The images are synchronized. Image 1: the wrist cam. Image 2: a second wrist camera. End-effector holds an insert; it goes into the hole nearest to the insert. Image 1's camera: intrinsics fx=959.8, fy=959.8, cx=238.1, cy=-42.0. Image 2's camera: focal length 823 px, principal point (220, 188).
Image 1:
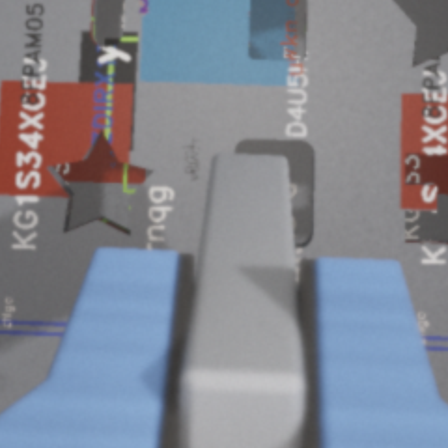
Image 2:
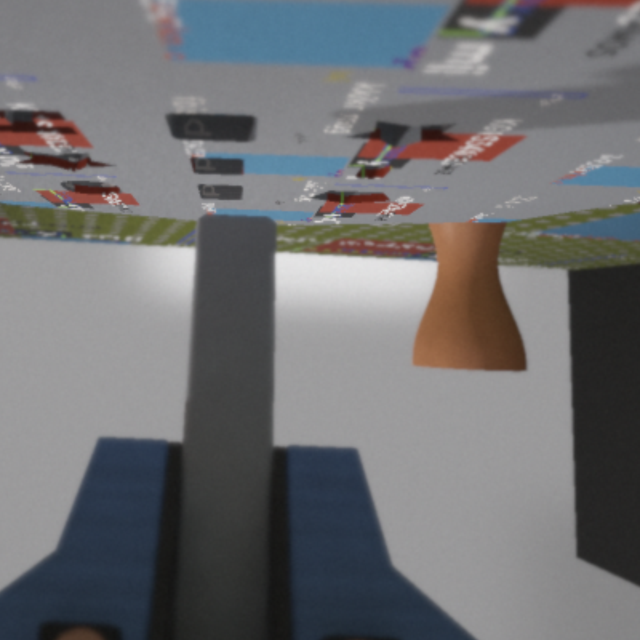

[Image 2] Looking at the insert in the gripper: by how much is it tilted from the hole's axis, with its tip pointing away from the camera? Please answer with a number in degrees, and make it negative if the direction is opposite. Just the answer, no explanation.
17.1
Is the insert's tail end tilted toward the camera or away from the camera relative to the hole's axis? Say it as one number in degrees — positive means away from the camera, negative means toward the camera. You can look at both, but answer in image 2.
-17.1
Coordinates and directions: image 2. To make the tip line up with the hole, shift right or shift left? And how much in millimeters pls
left, 3 mm
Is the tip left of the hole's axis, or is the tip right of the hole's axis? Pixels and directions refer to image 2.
right
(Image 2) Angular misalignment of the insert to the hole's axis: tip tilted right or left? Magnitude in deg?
right, 0.5 degrees
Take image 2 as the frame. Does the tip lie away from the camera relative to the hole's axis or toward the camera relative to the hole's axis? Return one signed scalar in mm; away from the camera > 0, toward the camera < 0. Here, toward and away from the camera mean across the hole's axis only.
0
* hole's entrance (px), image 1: (273, 193)
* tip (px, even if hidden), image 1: (248, 200)
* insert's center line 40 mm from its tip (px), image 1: (241, 398)
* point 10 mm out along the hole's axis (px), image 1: (275, 201)
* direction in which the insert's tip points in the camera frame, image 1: [0.02, -0.16, 0.99]
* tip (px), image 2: (236, 233)
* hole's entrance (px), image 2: (212, 128)
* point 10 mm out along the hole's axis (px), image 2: (209, 207)
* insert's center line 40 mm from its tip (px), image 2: (221, 595)
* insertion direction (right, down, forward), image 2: [0.04, -0.99, 0.17]
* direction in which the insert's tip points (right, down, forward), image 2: [0.05, -0.89, 0.45]
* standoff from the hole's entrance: 13 mm
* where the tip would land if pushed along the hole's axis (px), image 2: (240, 129)
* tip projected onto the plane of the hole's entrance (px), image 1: (248, 189)
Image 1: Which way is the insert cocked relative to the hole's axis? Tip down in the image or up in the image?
up
